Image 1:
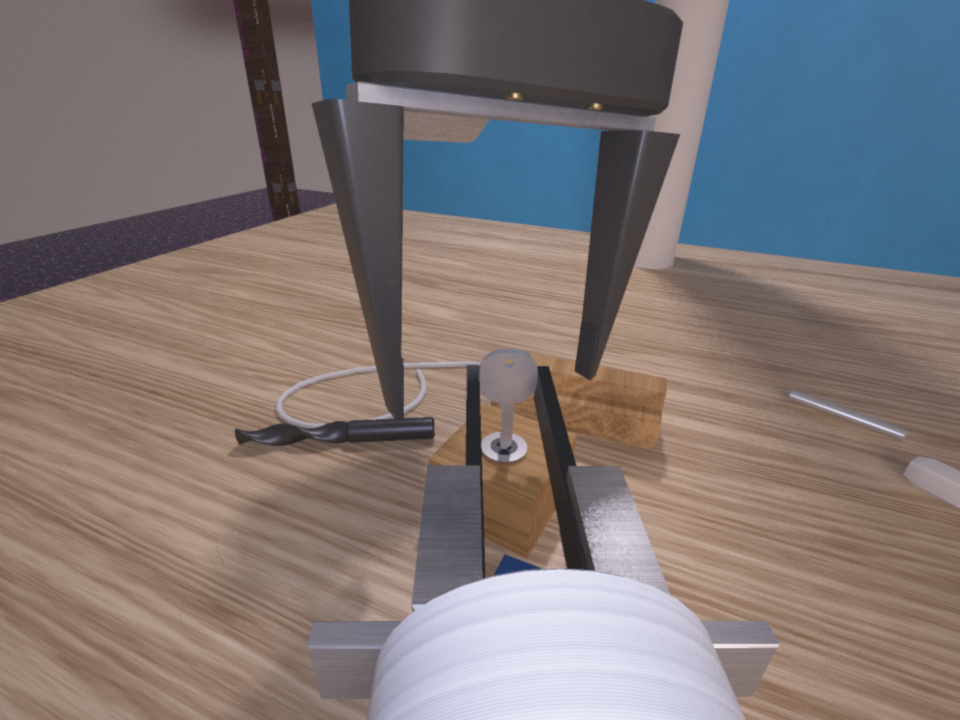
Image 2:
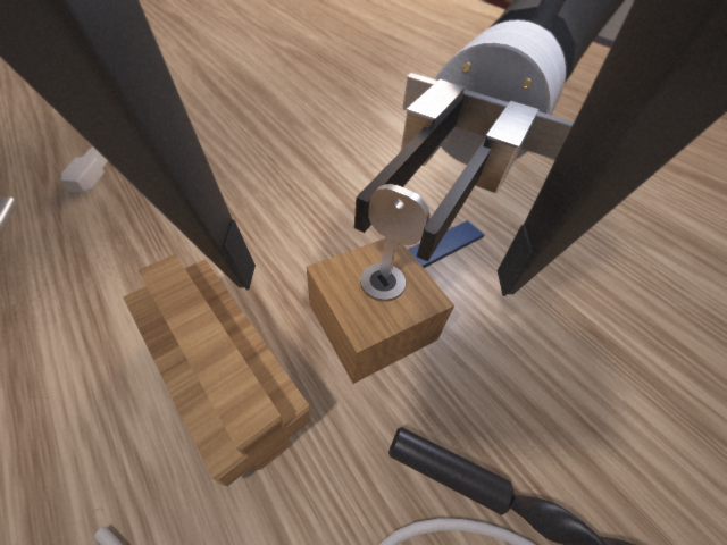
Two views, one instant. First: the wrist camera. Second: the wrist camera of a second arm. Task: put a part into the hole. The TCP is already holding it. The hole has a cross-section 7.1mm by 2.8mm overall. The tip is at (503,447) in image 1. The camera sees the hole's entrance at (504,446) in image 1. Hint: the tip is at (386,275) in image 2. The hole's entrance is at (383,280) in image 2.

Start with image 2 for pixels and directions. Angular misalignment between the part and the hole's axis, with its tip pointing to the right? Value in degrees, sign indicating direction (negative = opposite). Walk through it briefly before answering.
Tip at (386,275)
30 mm back along its center line: (395,229)
If it were straight, that would be at (395,229)
The difference has a component of 0.0 px to the right
At about 2.48 px/mm, that's 0.0 / 2.48 = 0.0 mm
Its upper end leans asin(0.0 / 30) = 0° that way
Answer: 0
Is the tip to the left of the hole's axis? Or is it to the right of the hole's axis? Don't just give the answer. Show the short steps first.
Tip at (386,275), hole at (383,280)
Gap along the axis ≈ 1.2 mm
Pushed straight in, it lands at (386,277)
Its miss has a component of 2.3 px to the right
Scale that way ≈ 2.12 px/mm
Offset = 2.3 / 2.12 = 1.1 mm
Answer: Right
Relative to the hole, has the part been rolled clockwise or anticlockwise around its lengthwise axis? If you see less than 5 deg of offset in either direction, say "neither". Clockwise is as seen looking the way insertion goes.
Anticlockwise
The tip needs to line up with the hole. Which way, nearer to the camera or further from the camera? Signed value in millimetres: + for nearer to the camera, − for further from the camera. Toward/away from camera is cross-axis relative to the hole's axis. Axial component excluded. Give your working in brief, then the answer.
Image 2: tip at (386,275), hole at (383,280)
Image 1: tip at (503,447), hole at (504,446)
Let g be the gap along the axis, d the offset away from image 2's camera, and s the offset to the right in image 2
s ≈ 1.1 mm
In image 2 it looks 2.4 mm out along the axis: 0.62 g + 0.78 d = 2.4
In image 1 it looks -0.6 mm out along the axis: 0.78 g - 0.57 d - 0.26 s = -0.6
Solving: g = 1.2 mm, d = 2.1 mm
Answer: 2.1
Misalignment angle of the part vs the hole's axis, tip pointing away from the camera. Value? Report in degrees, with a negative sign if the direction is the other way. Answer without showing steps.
0
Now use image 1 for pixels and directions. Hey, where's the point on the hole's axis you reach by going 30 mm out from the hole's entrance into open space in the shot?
(507,390)
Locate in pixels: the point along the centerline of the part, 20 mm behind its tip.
(505,410)
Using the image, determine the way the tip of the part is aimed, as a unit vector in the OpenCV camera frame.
[-0.02, 0.87, 0.49]
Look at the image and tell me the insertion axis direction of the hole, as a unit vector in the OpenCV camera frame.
[-0.02, 0.87, 0.49]
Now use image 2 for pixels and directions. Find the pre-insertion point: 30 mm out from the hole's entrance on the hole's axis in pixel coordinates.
(391,234)
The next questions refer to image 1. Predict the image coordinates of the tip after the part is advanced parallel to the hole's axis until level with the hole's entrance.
(503,449)
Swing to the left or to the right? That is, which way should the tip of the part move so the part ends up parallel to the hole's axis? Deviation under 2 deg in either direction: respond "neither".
neither
